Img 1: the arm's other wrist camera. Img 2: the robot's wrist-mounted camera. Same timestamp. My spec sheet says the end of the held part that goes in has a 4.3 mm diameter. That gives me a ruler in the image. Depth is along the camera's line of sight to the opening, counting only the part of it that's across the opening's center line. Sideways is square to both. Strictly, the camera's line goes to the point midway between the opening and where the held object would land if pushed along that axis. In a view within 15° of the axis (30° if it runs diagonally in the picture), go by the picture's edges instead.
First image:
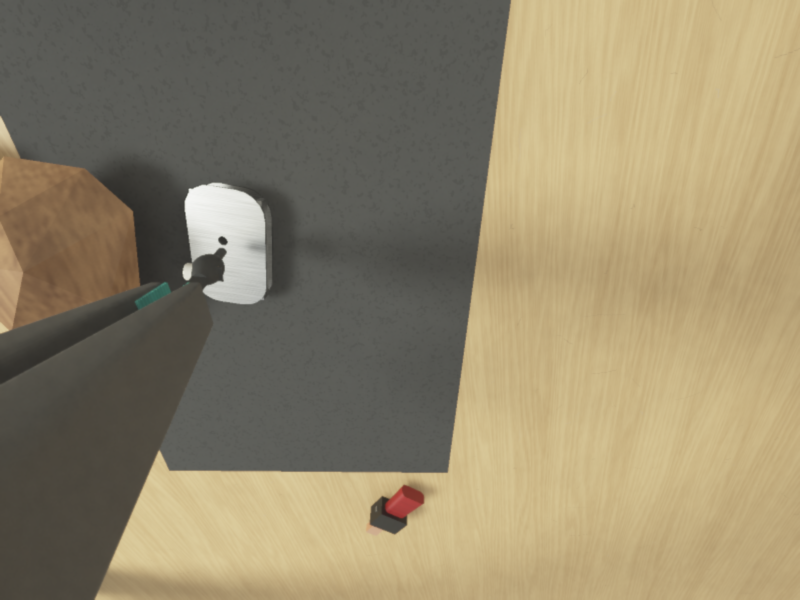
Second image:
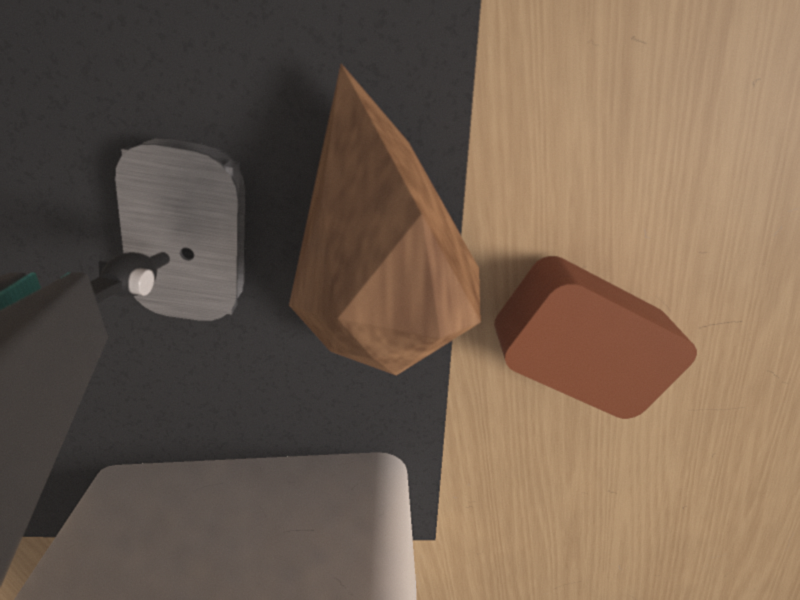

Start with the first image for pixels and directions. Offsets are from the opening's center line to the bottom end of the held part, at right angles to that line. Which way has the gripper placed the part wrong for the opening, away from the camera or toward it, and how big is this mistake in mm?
Toward the camera, 1.9 mm.
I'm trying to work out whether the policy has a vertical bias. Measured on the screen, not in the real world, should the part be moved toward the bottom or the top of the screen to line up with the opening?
Top
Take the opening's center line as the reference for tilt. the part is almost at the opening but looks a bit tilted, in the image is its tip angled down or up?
its tip is angled up.
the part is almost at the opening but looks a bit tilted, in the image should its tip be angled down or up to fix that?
its tip should be angled down.
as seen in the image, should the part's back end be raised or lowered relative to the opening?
it should be raised.
